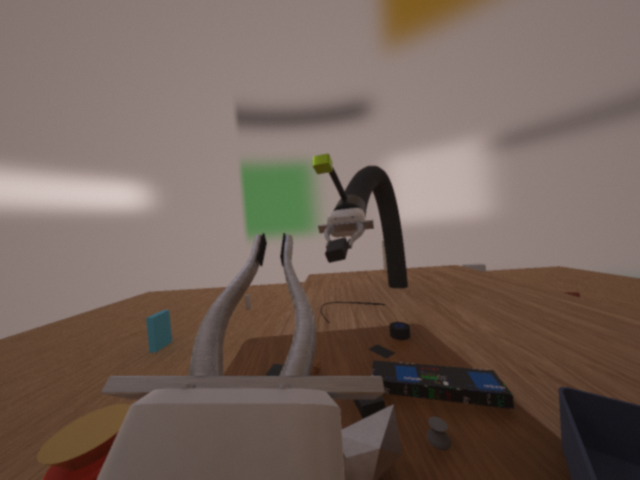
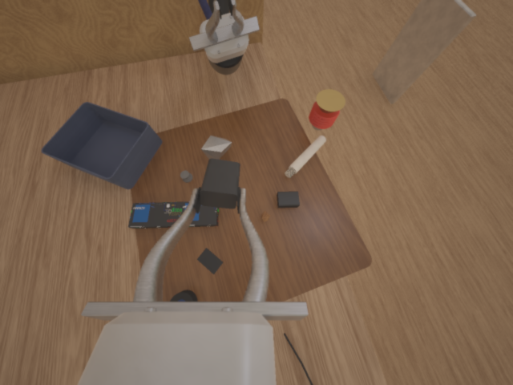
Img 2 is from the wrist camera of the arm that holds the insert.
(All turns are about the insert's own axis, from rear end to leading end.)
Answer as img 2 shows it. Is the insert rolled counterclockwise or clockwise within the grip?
clockwise
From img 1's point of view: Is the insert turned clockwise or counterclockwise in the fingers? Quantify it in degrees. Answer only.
11 degrees counterclockwise
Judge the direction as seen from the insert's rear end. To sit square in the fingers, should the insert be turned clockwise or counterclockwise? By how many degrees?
11 degrees counterclockwise
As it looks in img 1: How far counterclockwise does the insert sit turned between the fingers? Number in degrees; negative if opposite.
11
